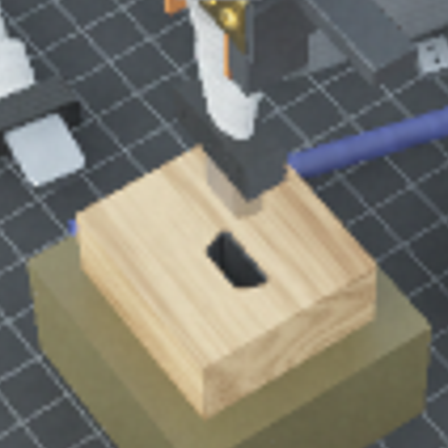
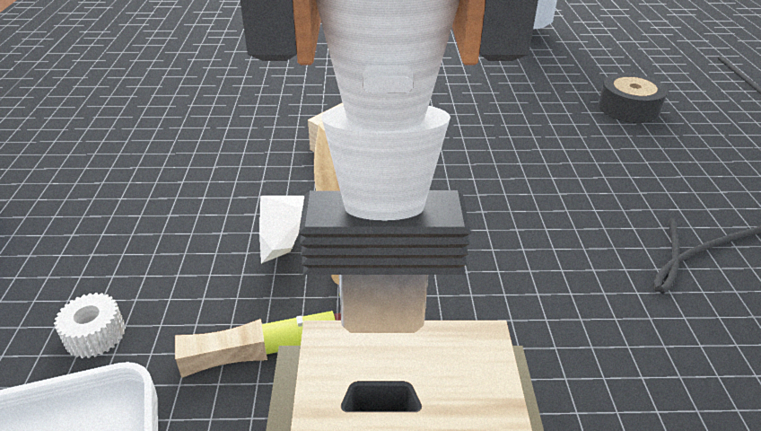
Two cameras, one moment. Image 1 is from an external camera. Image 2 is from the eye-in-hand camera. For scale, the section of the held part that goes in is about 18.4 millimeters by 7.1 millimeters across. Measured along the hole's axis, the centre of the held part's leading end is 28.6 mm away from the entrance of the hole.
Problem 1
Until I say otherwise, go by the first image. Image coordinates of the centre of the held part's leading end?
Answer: [232, 198]
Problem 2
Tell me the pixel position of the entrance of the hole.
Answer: [234, 262]
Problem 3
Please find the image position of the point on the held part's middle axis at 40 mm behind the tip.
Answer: [229, 100]
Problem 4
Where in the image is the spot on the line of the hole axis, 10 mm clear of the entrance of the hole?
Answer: [233, 240]
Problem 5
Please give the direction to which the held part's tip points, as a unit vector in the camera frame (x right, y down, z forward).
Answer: [0.00, 0.52, 0.85]
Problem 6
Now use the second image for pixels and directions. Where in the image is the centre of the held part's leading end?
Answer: [382, 322]
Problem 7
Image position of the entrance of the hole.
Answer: [381, 396]
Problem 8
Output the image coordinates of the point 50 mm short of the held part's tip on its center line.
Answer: [385, 133]
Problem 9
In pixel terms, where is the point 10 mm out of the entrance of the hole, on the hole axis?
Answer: [381, 372]
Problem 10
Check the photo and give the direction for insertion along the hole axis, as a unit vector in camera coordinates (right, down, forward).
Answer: [0.00, 0.78, 0.62]
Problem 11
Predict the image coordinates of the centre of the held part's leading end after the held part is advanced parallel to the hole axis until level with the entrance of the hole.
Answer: [381, 396]
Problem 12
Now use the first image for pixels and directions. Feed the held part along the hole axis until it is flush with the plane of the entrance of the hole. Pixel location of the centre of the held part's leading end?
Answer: [234, 262]
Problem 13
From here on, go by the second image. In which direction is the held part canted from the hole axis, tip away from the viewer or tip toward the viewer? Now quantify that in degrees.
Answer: 0 deg
